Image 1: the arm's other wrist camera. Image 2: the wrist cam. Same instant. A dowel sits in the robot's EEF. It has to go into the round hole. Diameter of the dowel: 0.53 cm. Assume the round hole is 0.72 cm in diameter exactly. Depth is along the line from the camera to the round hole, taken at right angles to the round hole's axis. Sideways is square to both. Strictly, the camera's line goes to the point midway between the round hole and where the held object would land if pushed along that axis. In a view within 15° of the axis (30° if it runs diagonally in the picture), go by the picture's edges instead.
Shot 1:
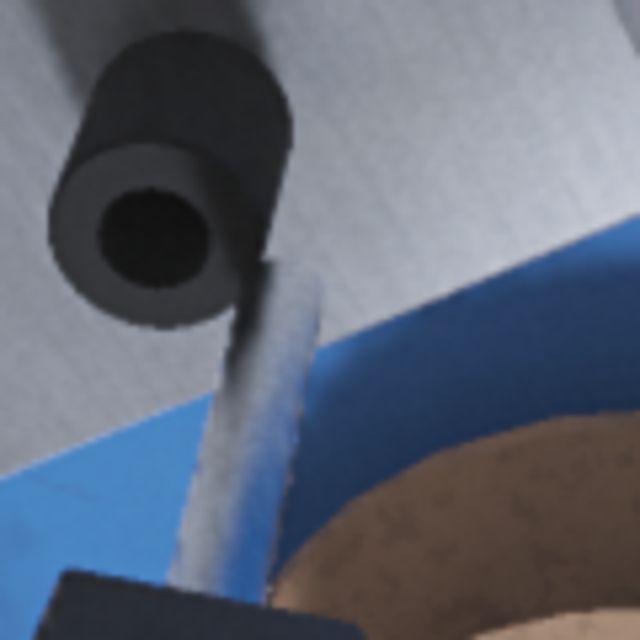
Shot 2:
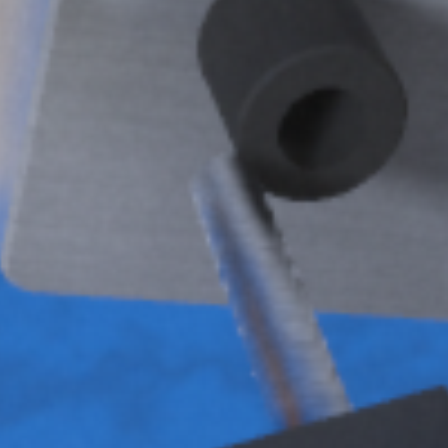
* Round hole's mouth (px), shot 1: [153, 239]
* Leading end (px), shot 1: [282, 291]
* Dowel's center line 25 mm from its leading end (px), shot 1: [223, 558]
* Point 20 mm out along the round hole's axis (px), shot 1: [90, 436]
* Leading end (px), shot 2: [223, 182]
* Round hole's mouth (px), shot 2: [323, 129]
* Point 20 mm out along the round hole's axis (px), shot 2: [400, 287]
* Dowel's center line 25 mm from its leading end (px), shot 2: [301, 390]
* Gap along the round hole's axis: 0 mm
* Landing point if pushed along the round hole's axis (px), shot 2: [222, 180]
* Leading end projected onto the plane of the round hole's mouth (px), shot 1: [283, 290]
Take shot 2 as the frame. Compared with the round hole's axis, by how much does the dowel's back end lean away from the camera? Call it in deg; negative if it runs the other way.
-1
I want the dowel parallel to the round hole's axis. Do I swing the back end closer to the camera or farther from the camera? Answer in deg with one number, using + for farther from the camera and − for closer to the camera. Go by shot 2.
+1
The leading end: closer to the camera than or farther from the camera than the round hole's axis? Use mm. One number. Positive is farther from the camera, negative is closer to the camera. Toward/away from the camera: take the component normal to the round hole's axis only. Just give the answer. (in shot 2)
0
